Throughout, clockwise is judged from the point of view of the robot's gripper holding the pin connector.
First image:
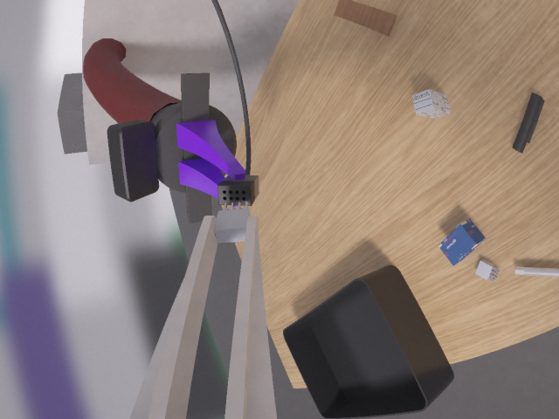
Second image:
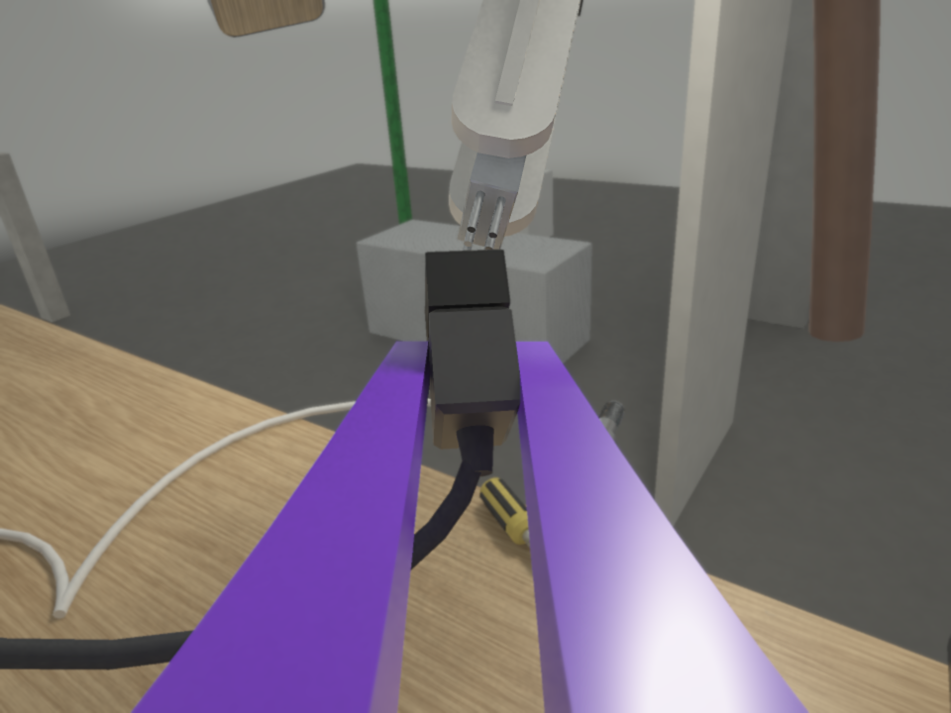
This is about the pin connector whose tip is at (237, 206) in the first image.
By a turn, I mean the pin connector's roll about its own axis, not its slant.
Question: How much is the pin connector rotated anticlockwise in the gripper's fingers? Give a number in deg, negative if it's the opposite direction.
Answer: 6
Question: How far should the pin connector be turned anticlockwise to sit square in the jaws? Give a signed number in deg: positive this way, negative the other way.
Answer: -6
